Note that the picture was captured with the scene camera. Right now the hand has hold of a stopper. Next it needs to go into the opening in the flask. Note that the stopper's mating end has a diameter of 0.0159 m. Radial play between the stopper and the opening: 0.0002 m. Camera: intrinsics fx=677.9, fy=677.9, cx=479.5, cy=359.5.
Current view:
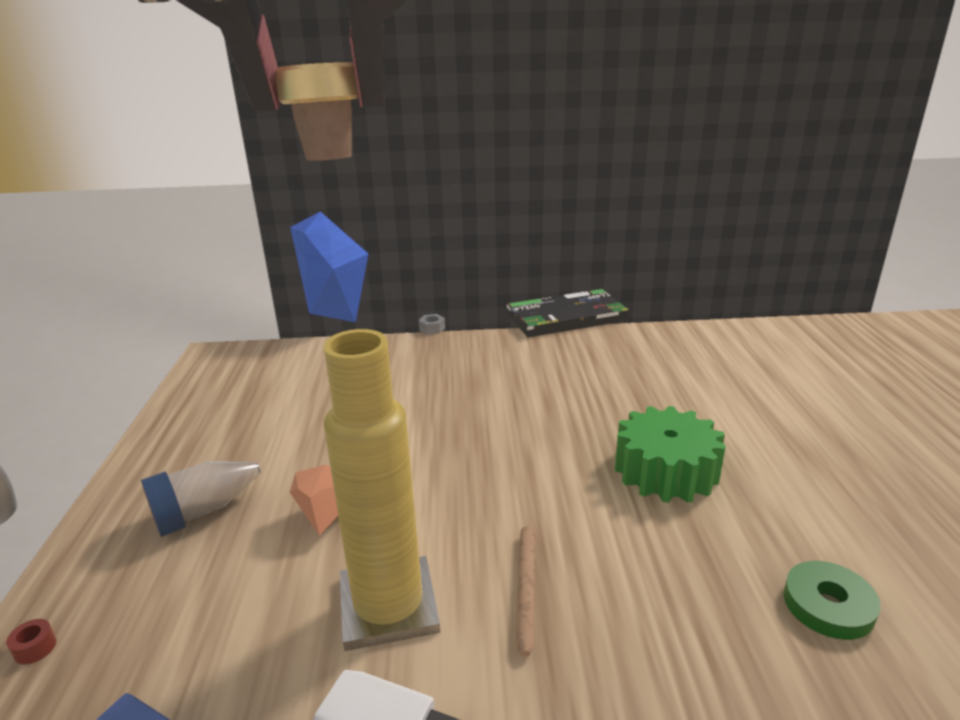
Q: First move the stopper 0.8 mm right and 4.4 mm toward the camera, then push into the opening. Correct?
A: No. Tilt the stopper's back end 7 deg toward the camera, pivoting on its lower end. Then make that move, and push it straight in.
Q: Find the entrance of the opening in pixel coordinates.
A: (355, 343)
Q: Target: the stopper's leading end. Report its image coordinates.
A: (329, 157)
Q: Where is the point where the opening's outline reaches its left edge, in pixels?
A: (329, 346)
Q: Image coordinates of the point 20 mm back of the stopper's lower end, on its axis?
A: (318, 82)
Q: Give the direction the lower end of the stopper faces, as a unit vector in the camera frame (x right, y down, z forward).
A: [0.07, 0.93, 0.37]
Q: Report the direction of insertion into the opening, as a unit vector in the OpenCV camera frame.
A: [0.03, 0.88, 0.47]
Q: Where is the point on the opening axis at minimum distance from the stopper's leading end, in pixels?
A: (332, 160)
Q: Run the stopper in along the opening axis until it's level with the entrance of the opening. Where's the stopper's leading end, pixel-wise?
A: (352, 337)
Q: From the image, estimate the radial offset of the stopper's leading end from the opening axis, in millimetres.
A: 4.4 mm
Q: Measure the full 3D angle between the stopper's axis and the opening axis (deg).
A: 7 deg
